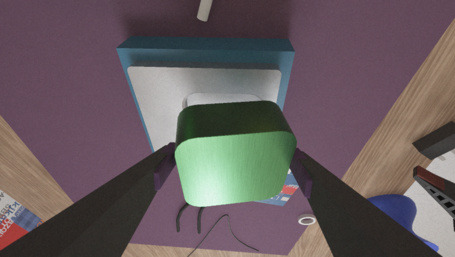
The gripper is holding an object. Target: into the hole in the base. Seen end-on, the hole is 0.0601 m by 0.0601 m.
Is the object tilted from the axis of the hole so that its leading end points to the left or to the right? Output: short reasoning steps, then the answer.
Leading end at (229, 141)
20 mm back along its center line: (234, 166)
If it were straight, that would be at (228, 166)
The difference has a component of 6.3 px to the right
At about 1.79 px/mm, that's 6.3 / 1.79 = 3.5 mm
Its tail end leans asin(3.5 / 20) = 10° that way, so its leading end points to the left
Answer: Left

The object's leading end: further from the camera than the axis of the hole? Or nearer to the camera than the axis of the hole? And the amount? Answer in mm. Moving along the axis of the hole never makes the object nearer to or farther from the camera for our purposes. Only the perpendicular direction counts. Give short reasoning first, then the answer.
Leading end at (229, 141), hole at (223, 126)
Gap along the axis ≈ 36.5 mm
Pushed straight in, it lands at (231, 107)
Its miss has a component of 19.2 px nearer to the camera
Scale that way ≈ 0.99 px/mm
Offset = 19.2 / 0.99 = 19.4 mm
Answer: 19.4 mm nearer

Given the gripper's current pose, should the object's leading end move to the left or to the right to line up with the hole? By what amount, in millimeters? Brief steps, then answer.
Leading end at (229, 141), hole at (223, 126)
Gap along the axis ≈ 36.5 mm
Pushed straight in, it lands at (231, 107)
Its miss has a component of 6.4 px to the right
Scale that way ≈ 1.26 px/mm
Offset = 6.4 / 1.26 = 5.1 mm
Answer: 5.1 mm left

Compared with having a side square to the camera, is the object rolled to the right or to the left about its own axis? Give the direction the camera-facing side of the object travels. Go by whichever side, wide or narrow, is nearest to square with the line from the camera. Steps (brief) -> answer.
Across its leading end, its midline runs from (181, 145) to (275, 137)
Square to the camera, that would run from (183, 150) to (276, 132)
So it's rolled about 9° to the right
Answer: Right

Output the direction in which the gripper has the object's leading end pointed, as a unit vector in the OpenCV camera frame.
[-0.12, -0.65, 0.75]

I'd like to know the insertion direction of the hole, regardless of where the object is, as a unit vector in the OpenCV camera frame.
[0.05, -0.66, 0.75]
